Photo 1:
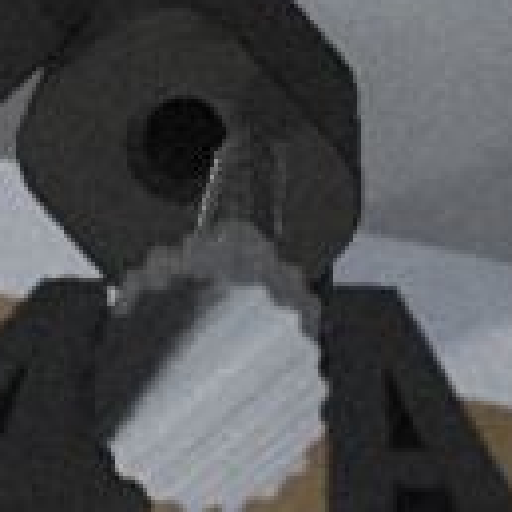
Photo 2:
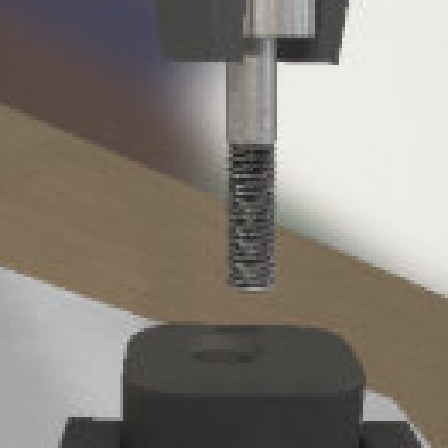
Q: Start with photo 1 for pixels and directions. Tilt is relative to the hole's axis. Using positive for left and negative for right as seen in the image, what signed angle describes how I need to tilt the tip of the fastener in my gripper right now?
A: 2°
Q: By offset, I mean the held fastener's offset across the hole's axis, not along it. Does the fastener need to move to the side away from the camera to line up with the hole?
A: Yes
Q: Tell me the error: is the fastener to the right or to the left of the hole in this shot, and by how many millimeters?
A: To the right, 5.7 millimeters
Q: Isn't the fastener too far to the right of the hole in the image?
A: Yes
